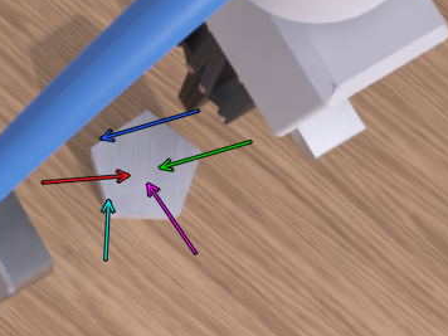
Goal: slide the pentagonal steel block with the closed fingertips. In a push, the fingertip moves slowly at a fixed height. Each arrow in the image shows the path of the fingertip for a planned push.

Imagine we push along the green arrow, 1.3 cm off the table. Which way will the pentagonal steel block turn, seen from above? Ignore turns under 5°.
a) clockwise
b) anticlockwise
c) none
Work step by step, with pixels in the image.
The push goes from (250, 141) to (160, 167).
In the image, it goes mostly left.
The center of mass is at (142, 172).
The push's line passes through the center of mass.
Pushing left, through the center of mass, slides it with almost no turn.
Answer: c
